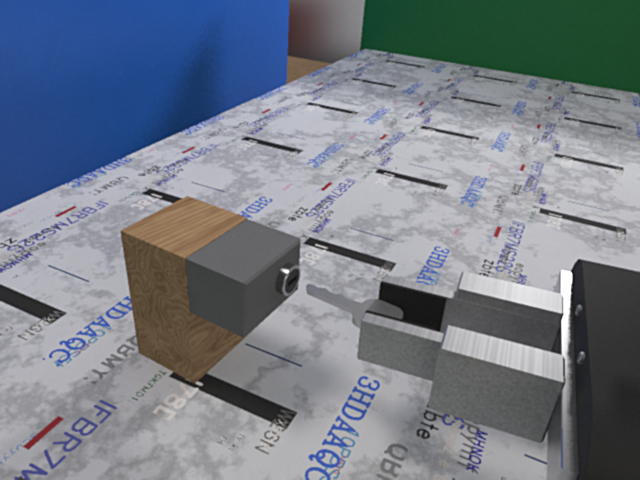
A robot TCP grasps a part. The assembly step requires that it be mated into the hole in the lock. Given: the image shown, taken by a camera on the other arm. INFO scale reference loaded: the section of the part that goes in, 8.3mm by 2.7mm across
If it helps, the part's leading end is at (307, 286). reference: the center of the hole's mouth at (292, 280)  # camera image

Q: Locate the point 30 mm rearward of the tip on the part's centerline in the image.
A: (354, 306)

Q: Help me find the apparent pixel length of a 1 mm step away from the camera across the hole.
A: 0.8

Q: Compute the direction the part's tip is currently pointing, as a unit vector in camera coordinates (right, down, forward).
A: [-0.81, -0.30, 0.50]

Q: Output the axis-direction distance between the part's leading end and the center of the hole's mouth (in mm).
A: 6.9 mm

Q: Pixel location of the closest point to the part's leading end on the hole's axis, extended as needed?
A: (303, 285)

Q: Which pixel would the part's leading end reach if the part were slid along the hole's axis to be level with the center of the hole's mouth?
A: (296, 282)

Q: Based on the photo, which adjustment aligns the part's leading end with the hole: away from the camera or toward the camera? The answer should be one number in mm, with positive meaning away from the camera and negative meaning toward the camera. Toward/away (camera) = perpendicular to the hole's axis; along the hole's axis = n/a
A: -5.6

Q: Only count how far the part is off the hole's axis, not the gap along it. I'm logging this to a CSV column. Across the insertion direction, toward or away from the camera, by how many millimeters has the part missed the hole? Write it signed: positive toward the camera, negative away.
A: -5.6

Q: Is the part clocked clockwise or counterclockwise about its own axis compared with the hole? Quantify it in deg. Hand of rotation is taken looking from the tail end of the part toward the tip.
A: Unclear from this view: probably between 24° clockwise and 6° counterclockwise. A closer look or another angle would help.

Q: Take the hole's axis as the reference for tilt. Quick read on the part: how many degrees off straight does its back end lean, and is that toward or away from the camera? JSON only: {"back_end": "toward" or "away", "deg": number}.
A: {"back_end": "toward", "deg": 6}

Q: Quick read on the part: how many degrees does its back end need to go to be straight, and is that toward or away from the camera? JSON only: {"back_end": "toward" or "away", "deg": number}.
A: {"back_end": "away", "deg": 6}

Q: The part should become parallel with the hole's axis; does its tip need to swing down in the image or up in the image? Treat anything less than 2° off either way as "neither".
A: neither
